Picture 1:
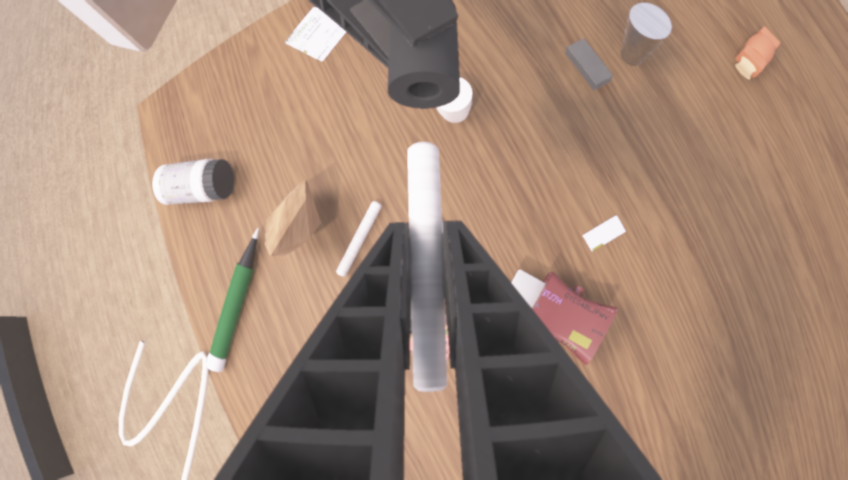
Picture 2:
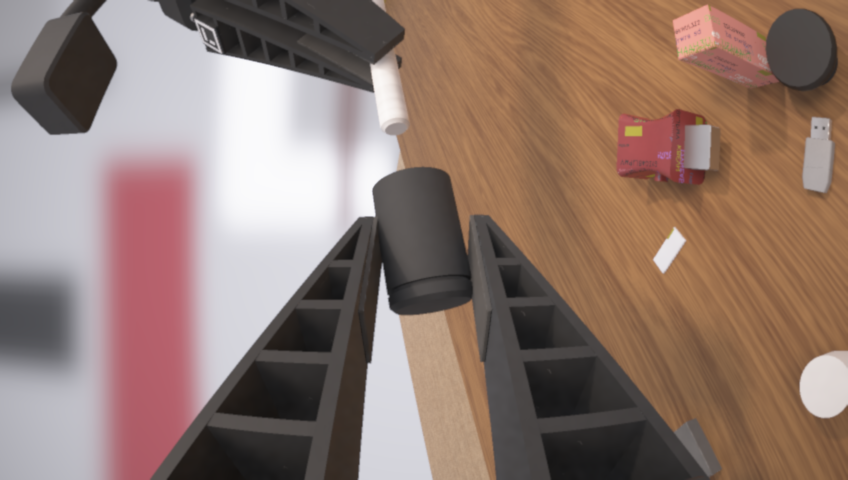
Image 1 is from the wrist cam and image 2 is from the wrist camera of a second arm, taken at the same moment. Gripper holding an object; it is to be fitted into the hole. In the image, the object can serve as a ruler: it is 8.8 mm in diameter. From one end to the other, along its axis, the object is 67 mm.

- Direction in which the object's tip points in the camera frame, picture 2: [0.18, 0.92, -0.34]
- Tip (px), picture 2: [395, 129]
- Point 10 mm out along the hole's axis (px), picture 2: [405, 156]
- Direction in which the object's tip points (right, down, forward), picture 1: [-0.03, -0.98, 0.21]
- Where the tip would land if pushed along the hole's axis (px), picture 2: [406, 186]

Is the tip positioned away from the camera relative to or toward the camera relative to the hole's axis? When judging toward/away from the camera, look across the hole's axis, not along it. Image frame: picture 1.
Toward

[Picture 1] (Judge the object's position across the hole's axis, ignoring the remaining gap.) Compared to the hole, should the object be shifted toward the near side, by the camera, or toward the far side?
Toward the far side, 1.5 mm.
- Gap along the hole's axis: 19.6 mm
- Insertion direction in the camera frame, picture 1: [0.00, -0.98, 0.20]
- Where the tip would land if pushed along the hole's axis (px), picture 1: [423, 88]
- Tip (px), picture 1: [423, 146]
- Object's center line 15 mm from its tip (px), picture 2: [388, 91]
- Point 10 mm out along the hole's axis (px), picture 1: [424, 119]
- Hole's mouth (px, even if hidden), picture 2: [411, 186]
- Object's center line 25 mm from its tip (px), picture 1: [425, 231]

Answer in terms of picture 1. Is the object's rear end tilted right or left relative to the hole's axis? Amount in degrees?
1 deg right

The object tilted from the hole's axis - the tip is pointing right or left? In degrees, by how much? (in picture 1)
1 deg left
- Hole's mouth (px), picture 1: [424, 91]

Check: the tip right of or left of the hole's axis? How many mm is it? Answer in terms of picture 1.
0.3 mm left
